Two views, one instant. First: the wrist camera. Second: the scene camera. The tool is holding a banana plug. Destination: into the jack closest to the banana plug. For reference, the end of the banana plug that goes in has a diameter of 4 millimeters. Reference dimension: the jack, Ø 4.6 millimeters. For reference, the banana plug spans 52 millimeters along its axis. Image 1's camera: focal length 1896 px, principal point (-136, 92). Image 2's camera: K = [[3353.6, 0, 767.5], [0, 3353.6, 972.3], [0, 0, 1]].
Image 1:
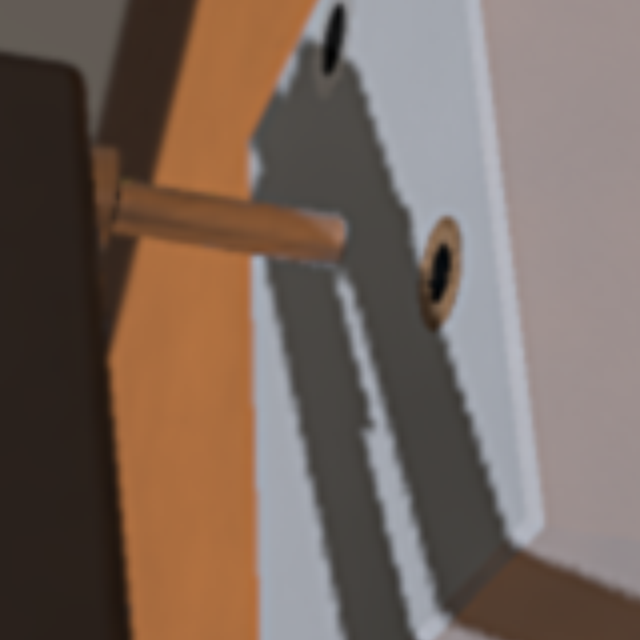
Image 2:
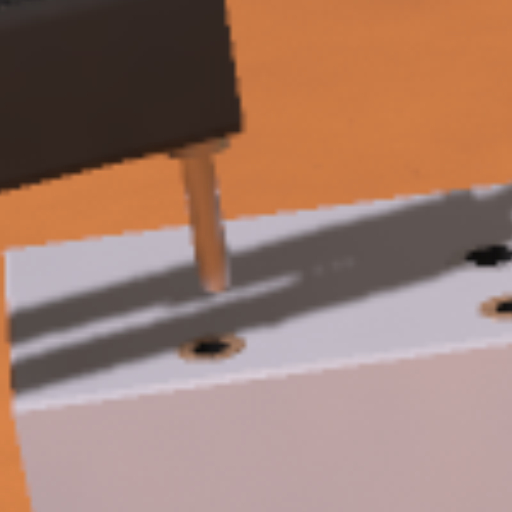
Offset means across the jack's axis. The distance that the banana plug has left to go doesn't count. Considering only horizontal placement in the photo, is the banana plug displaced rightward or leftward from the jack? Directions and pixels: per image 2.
It's displaced rightward.

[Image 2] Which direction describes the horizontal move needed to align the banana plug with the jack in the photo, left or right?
Left

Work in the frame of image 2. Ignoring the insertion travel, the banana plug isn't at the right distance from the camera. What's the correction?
Bring it closer to the camera.

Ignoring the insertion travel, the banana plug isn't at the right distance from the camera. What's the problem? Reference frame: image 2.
It's too far from the camera.

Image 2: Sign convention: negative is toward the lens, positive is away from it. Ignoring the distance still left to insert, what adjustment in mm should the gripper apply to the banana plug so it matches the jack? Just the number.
-0.9
